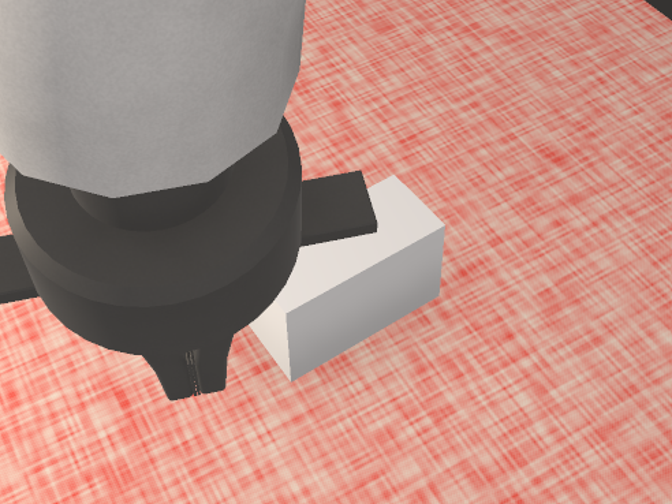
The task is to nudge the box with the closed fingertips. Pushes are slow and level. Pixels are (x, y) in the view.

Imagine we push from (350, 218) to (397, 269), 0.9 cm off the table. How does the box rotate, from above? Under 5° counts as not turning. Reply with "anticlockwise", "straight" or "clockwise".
clockwise
